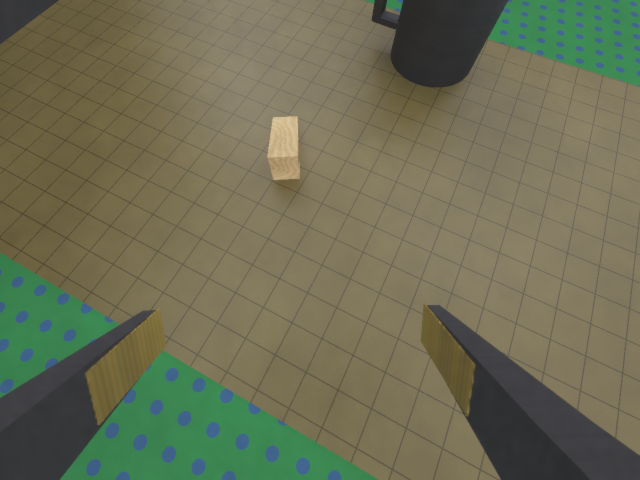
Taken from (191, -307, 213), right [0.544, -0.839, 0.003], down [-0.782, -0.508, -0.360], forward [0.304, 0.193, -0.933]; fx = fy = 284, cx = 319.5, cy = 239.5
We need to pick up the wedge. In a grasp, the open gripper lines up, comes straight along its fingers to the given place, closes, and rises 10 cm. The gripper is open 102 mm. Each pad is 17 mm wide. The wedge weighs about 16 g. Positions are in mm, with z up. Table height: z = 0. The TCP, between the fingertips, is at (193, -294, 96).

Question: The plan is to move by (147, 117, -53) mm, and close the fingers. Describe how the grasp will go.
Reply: The fingers miss it, and close on air.

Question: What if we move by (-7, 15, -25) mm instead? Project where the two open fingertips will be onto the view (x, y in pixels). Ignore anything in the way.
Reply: (155, 325) and (369, 321)

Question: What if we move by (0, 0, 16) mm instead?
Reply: (139, 324) and (437, 318)
